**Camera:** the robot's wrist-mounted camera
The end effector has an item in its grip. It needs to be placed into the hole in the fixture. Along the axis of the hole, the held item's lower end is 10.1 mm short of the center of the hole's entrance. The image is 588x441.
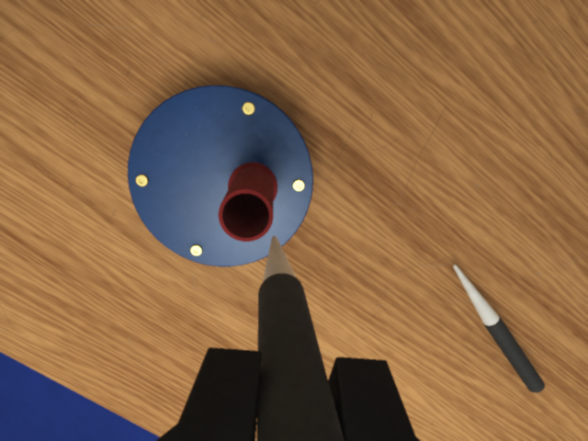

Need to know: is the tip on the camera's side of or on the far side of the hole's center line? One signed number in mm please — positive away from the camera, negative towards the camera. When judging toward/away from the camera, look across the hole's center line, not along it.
4.3
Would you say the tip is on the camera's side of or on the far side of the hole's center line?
Far side
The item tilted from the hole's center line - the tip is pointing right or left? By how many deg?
2° left
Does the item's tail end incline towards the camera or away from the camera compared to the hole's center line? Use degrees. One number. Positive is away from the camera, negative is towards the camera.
-4
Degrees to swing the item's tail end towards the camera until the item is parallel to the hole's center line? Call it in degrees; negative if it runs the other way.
-4
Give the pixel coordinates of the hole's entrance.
[245, 216]
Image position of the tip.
[274, 238]
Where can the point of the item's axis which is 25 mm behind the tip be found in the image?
[277, 261]
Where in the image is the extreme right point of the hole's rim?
[269, 218]
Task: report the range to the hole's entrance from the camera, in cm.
15.4 cm
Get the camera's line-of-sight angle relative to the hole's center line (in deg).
17
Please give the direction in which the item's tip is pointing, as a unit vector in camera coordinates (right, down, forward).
[-0.08, -0.24, 0.97]
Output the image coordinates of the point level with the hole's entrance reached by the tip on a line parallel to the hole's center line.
[274, 229]
